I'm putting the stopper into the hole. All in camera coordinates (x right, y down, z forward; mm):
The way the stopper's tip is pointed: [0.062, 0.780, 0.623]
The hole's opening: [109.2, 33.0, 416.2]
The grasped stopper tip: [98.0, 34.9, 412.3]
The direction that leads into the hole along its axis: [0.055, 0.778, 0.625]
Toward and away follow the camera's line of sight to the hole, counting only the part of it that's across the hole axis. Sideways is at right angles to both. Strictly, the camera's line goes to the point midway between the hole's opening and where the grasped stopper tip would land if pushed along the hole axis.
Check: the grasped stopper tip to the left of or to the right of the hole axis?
Left

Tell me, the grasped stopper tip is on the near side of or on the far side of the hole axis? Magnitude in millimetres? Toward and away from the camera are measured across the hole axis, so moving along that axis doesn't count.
Near side, 7 mm

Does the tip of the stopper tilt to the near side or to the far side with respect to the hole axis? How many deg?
0 degrees
